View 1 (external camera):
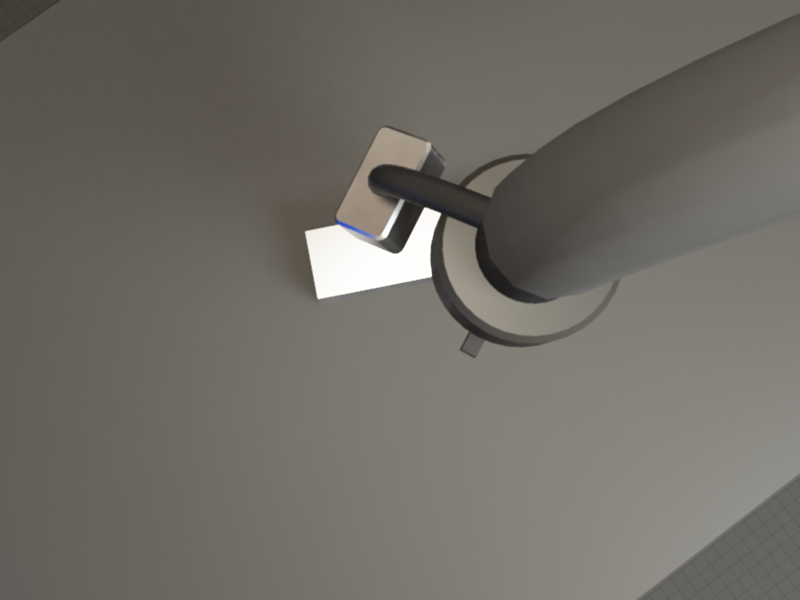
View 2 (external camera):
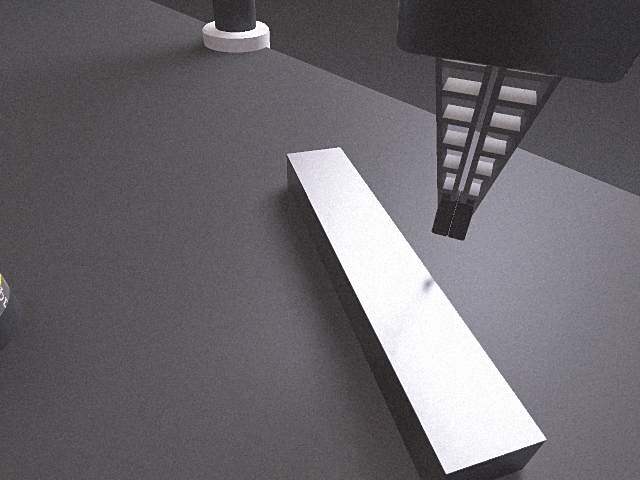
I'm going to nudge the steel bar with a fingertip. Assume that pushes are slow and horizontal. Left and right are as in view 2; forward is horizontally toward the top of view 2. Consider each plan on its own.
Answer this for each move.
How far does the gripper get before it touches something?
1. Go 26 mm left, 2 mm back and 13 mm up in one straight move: All the way
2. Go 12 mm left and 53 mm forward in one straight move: All the way
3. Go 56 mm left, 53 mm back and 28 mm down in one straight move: About 49 mm
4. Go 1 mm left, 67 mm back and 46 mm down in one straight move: About 30 mm
